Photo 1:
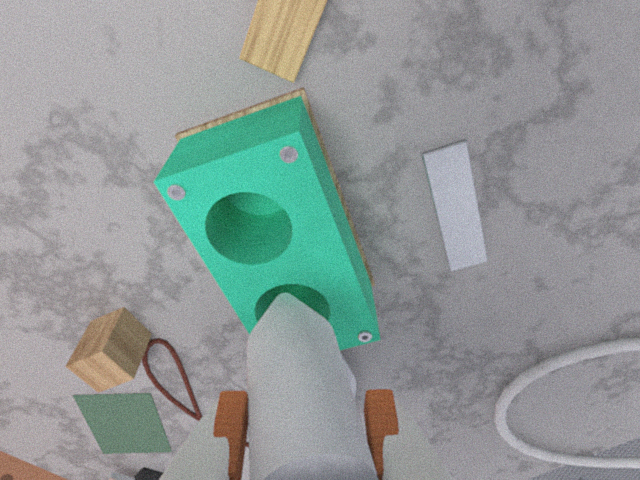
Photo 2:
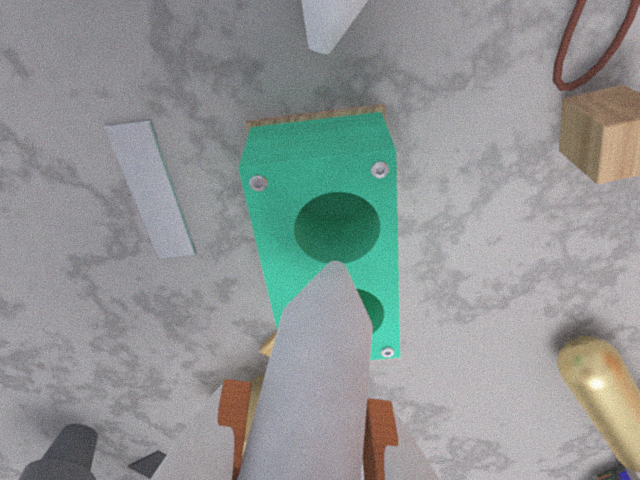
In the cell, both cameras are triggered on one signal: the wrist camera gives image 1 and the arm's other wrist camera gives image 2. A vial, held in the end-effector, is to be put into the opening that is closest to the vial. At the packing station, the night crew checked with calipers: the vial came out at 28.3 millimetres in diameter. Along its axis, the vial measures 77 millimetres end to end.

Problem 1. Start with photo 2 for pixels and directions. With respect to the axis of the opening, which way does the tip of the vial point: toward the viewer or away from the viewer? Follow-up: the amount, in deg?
Toward, 5 degrees
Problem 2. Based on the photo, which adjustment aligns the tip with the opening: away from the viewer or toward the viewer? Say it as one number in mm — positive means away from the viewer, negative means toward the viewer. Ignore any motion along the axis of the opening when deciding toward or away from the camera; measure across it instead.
-12.0
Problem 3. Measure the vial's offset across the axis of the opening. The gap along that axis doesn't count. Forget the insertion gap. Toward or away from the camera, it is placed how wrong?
Too far away from the camera
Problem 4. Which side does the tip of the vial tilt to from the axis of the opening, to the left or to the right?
Right
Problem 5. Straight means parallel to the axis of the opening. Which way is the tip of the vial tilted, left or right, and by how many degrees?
Right, 10 degrees
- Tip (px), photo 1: [284, 301]
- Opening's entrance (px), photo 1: [292, 313]
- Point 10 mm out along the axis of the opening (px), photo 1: [291, 331]
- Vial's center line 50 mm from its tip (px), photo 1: [301, 404]
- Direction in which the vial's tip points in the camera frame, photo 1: [-0.16, -0.44, 0.89]
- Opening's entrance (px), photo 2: [337, 230]
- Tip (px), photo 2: [336, 268]
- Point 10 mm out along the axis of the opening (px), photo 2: [338, 246]
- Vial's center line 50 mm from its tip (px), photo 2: [313, 398]
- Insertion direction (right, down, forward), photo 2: [-0.02, -0.57, 0.82]
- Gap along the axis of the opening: 6.0 mm
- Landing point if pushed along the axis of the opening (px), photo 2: [335, 258]
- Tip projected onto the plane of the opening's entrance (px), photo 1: [285, 290]
